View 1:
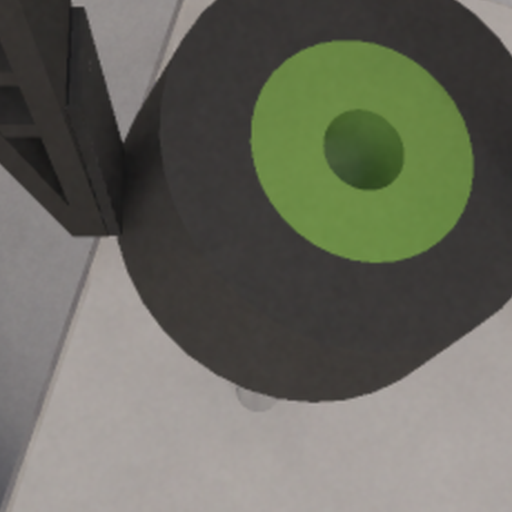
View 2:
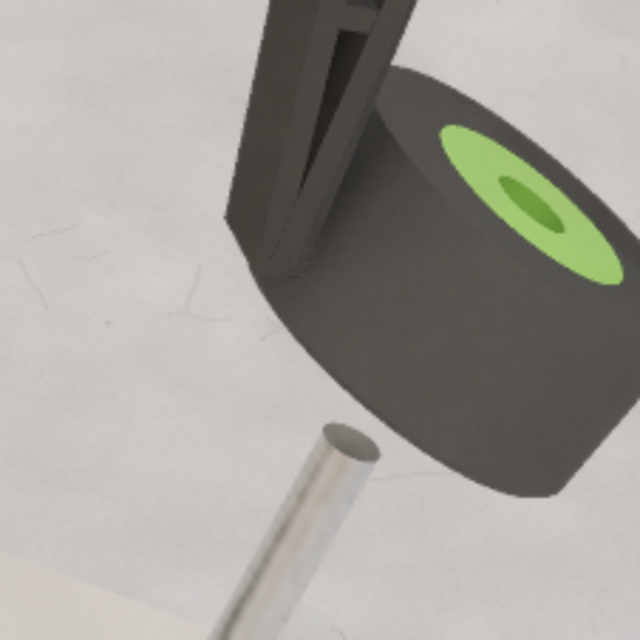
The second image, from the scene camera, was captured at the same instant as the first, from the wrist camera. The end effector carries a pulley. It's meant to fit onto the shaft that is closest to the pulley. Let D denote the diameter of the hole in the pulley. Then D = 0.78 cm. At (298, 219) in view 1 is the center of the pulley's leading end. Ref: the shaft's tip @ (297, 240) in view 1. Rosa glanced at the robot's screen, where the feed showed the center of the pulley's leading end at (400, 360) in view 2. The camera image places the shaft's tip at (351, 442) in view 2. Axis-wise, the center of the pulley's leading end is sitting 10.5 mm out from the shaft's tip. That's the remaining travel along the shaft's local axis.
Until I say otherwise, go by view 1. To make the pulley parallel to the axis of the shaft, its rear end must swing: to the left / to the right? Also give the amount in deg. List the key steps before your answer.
Leading end at (298, 219)
10 mm back along its center line: (331, 185)
If it were straight, that would be at (307, 182)
The difference has a component of 23.2 px to the right
At about 10.56 px/mm, that's 23.2 / 10.56 = 2.2 mm
Its rear end leans asin(2.2 / 10) = 13° that way, so its leading end points to the left
Answer: left, 13 degrees
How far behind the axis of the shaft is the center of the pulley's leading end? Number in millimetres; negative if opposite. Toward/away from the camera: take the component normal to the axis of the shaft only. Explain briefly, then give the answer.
View 1: leading end at (298, 219), shaft at (297, 240)
View 2: leading end at (400, 360), shaft at (351, 442)
Let g be the gap along the axis, d the offset away from view 1's camera, and s the offset to the right in view 1
s ≈ -0.4 mm
In view 1 it looks 2.0 mm out along the axis: 0.35 g + 0.94 d = 2.0
In view 2 it looks 8.7 mm out along the axis: 0.9 g + 0.4 d + 0.15 s = 8.7
Solving: g = 10.5 mm, d = -1.8 mm
Answer: -1.8
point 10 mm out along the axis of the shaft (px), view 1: (305, 206)
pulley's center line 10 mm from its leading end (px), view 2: (468, 279)
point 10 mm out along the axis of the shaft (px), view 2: (399, 355)
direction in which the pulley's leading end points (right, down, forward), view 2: [-0.63, 0.75, 0.17]
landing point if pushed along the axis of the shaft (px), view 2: (350, 451)
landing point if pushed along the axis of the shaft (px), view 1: (289, 254)
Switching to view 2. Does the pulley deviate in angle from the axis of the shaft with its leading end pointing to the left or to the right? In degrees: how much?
left, 11 degrees
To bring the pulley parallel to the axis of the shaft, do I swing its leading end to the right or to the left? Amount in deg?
right, 11 degrees
